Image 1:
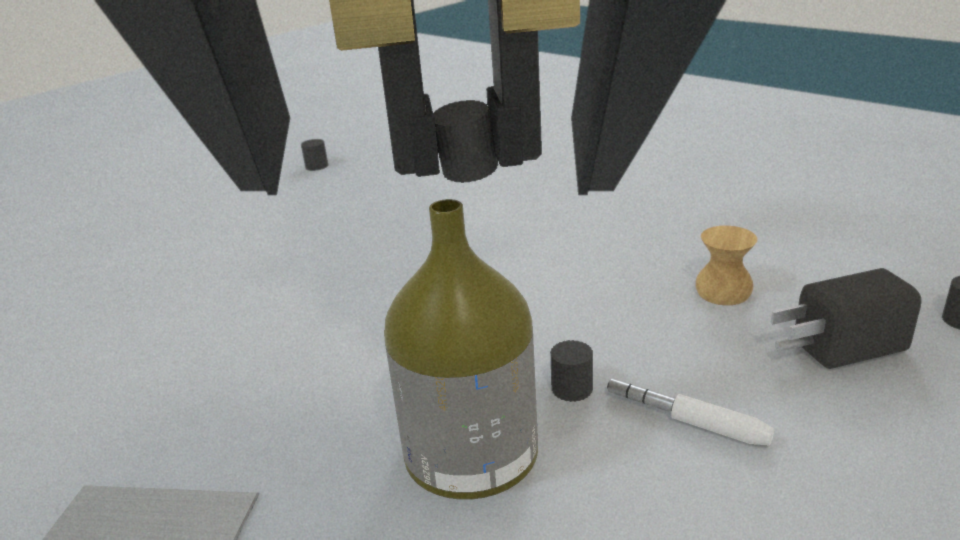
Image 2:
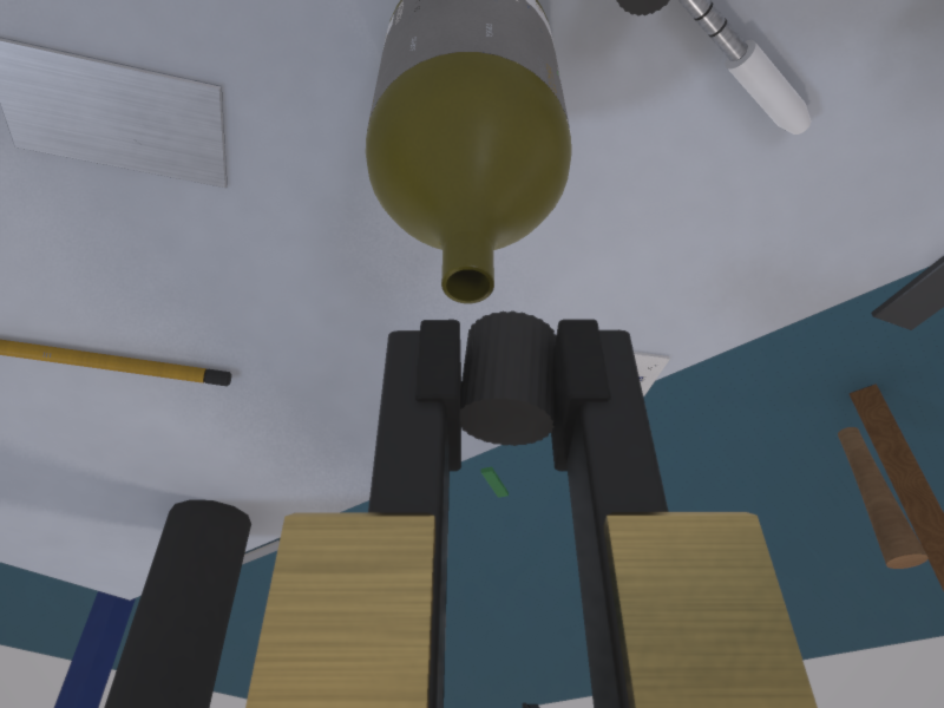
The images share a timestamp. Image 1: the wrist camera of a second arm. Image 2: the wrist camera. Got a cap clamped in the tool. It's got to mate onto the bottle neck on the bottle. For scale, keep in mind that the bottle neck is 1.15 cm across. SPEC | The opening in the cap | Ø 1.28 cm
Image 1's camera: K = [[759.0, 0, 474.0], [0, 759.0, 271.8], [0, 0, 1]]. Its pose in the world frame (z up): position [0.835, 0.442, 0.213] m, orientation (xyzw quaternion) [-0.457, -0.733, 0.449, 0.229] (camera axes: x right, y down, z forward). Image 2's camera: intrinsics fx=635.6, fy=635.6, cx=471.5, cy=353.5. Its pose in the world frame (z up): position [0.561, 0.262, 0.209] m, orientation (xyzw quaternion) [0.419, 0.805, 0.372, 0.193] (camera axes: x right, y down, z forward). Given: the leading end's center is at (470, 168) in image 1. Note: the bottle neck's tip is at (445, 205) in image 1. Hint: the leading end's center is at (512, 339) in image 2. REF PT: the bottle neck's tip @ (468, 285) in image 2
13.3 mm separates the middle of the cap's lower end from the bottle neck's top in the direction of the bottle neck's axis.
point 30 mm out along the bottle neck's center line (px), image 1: (436, 119)
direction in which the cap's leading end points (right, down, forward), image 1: [0.17, 0.80, 0.58]
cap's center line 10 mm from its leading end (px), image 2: (508, 379)
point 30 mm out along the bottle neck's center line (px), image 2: (467, 397)
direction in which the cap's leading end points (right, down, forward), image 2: [0.10, -0.82, 0.57]
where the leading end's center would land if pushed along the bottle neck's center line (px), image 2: (509, 293)
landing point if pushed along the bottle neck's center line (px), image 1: (473, 205)
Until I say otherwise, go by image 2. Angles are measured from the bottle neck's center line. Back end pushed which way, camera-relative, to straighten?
Toward the camera.
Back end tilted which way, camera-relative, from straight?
Away from the camera.
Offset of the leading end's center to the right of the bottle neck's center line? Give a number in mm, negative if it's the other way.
+9
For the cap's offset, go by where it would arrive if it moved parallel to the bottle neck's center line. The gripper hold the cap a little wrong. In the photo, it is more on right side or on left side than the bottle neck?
Right side
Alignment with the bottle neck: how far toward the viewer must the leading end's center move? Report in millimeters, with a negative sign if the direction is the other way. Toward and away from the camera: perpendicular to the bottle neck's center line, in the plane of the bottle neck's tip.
+3
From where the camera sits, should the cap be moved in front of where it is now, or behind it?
in front
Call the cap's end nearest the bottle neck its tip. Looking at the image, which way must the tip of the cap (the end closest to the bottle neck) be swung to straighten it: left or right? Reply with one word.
left
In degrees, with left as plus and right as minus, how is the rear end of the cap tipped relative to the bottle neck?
+6°
